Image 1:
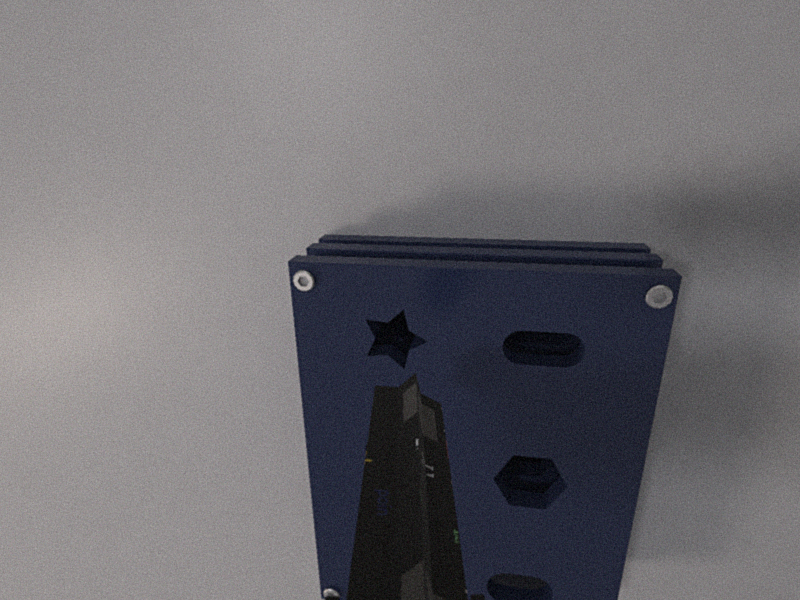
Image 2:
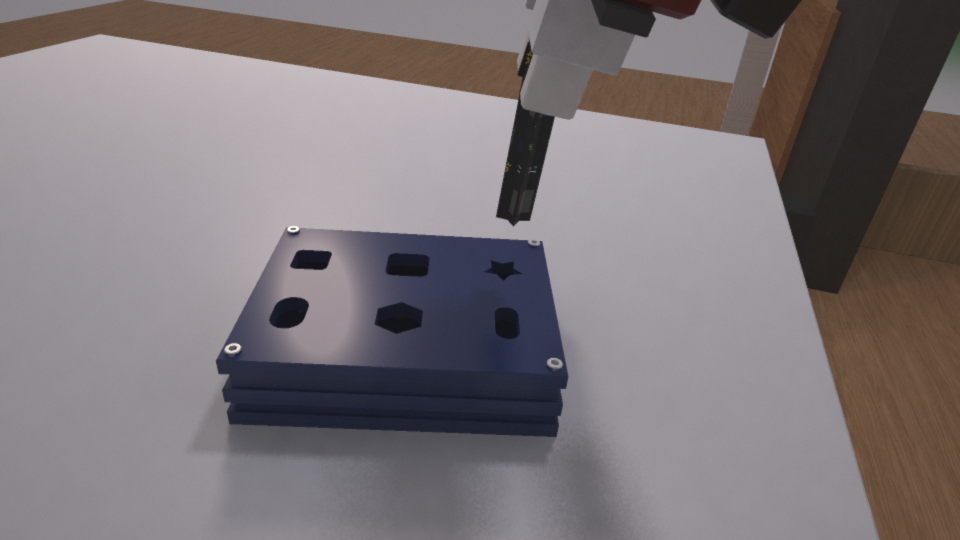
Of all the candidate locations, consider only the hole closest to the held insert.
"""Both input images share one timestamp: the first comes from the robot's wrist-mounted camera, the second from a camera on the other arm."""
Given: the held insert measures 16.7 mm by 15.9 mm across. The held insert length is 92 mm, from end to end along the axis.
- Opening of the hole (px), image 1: (393, 339)
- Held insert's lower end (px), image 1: (405, 404)
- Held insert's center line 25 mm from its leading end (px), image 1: (404, 468)
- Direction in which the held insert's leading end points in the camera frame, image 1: [0.01, -0.29, 0.96]
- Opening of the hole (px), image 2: (502, 269)
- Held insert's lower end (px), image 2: (512, 215)
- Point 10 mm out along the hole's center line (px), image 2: (504, 253)
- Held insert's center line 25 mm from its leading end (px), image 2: (522, 171)
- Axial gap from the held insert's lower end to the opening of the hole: 37 mm
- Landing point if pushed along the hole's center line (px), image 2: (505, 280)
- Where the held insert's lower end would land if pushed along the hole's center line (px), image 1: (425, 338)
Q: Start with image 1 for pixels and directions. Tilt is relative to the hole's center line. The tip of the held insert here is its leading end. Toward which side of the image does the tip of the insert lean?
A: Left
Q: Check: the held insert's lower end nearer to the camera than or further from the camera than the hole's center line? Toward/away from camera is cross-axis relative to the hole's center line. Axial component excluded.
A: Nearer
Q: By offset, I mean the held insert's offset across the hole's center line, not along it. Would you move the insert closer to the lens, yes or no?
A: No
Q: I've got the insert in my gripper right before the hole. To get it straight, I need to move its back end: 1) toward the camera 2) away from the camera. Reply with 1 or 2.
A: 2
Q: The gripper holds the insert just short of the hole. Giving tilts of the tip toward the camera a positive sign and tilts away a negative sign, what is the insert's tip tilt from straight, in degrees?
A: -7°
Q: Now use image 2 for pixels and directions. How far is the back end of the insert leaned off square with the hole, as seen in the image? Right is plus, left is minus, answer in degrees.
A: 5°
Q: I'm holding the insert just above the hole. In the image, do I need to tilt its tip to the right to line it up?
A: Yes
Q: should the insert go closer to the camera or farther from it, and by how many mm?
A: farther from the camera, 10 mm
